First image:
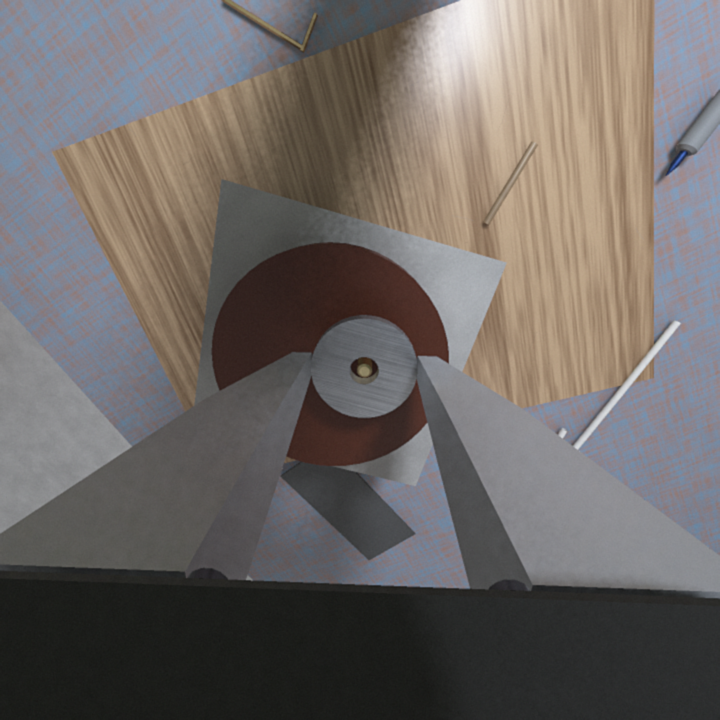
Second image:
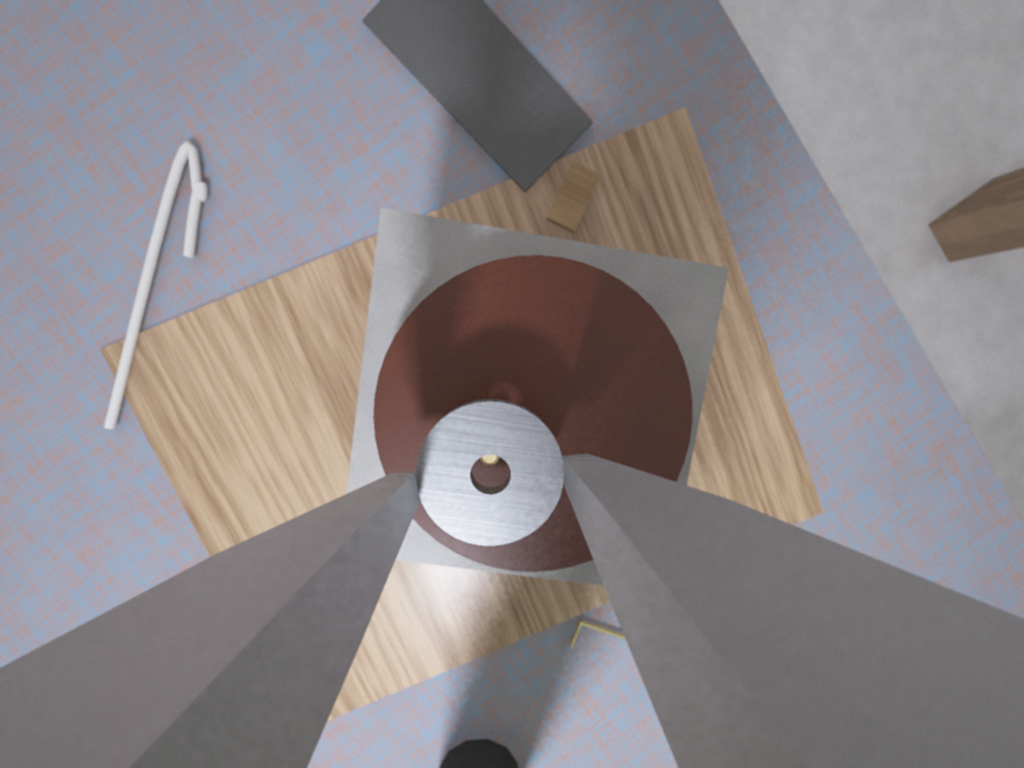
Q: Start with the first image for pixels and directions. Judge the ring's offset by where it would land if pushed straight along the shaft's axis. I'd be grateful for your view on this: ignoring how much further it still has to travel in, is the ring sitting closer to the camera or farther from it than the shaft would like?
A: closer
